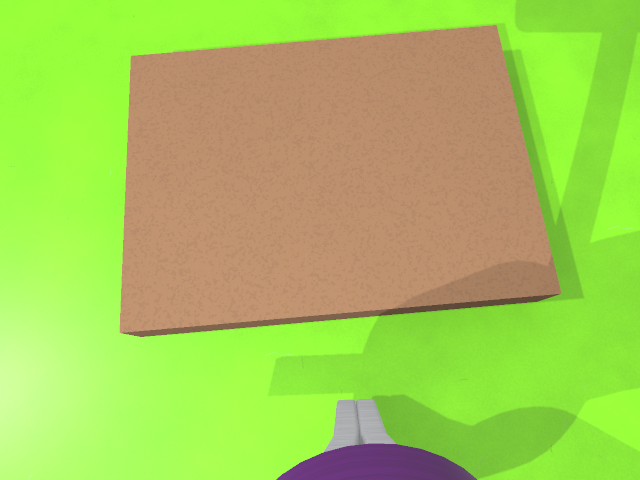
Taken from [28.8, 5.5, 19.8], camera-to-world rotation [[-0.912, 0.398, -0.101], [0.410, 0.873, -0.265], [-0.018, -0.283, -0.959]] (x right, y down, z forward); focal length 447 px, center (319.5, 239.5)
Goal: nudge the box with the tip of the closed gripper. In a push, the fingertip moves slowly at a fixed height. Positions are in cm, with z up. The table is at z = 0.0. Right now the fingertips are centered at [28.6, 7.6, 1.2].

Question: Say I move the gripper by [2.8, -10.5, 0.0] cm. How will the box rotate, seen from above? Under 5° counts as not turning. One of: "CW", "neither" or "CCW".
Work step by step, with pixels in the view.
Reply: The push goes from [356, 420] to [195, 216].
In the view, it goes mostly up.
The center of mass is at [326, 174].
The push's line passes left of the center of mass.
Pushing up, left of the center of mass, turns it clockwise.
Answer: CW

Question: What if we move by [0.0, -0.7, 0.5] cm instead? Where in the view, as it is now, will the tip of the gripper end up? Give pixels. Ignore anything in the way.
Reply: [348, 403]

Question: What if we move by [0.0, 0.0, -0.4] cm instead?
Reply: [355, 419]
